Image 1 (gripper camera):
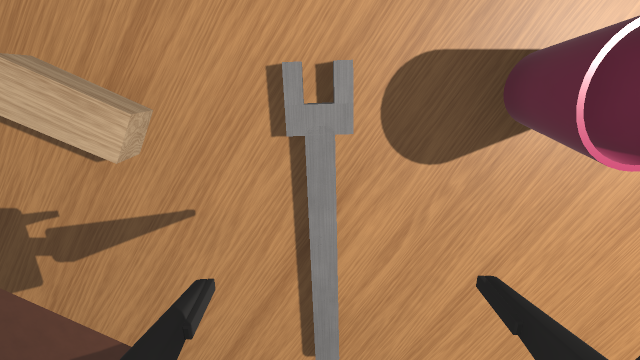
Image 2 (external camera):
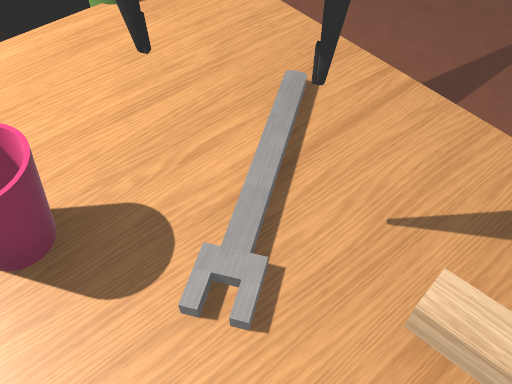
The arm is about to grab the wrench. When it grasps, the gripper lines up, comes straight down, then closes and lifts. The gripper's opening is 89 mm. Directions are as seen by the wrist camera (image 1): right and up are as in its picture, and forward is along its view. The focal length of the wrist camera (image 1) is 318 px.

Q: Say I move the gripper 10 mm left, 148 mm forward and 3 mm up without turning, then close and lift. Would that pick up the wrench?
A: Yes.

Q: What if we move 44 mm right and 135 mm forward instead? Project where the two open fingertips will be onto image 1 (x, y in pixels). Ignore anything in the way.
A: [331, 226] and [447, 224]

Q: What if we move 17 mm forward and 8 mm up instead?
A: [229, 247] and [454, 245]

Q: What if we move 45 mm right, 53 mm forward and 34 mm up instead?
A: [339, 182] and [514, 180]

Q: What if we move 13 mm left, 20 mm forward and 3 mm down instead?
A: [198, 275] and [419, 272]

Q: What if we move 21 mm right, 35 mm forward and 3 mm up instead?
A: [288, 251] and [485, 249]

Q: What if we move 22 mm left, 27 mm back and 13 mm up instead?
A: [95, 267] and [444, 263]

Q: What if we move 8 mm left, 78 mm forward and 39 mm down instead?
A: [246, 306] and [398, 304]

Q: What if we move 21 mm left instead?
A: [154, 283] and [415, 280]
